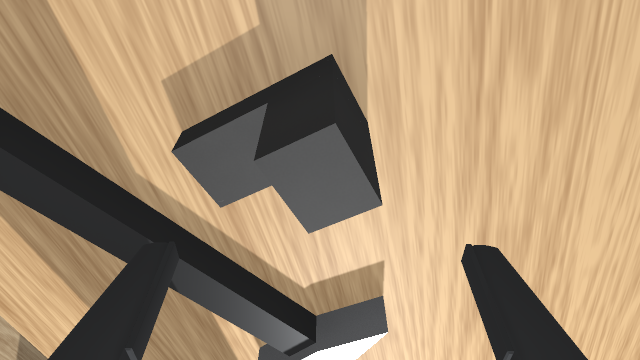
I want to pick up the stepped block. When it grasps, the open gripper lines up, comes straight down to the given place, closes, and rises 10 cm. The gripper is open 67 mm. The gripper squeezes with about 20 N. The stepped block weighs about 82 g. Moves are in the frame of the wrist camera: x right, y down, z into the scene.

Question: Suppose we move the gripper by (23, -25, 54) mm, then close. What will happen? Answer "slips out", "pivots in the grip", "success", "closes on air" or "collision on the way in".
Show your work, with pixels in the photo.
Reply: Open fingertips: (291, 156) and (475, 157)
Their height above the table: 41 mm
Way in: a finger hits the stepped block at (284, 192).
Answer: collision on the way in

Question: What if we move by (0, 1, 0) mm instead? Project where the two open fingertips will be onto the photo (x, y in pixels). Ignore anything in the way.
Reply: (177, 255) and (463, 258)

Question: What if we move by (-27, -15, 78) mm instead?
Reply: (176, 183) and (334, 185)
